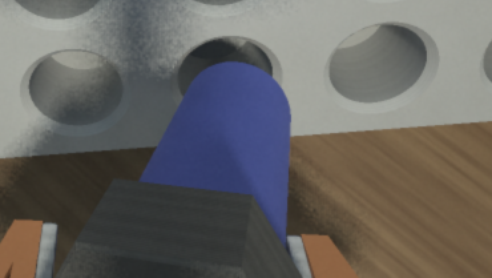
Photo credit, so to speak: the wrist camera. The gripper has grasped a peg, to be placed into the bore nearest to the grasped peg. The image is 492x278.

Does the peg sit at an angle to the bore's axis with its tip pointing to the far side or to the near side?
Far side
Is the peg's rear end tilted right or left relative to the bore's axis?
Left
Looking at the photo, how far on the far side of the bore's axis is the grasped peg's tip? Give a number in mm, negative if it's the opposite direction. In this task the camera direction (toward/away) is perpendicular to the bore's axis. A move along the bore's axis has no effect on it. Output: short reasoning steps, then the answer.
Tip at (236, 110), bore at (226, 82)
Gap along the axis ≈ 12.9 mm
Pushed straight in, it lands at (227, 75)
Its miss has a component of 6.9 px to the near side
Scale that way ≈ 3.16 px/mm
Offset = 6.9 / 3.16 = 2.2 mm
=> -2.2
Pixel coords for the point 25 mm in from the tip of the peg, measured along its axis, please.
(222, 163)
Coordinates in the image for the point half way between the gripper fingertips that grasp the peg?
(171, 235)
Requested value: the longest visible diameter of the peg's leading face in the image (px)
98 px
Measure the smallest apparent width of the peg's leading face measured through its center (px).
87 px
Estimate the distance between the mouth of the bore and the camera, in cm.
14.7 cm
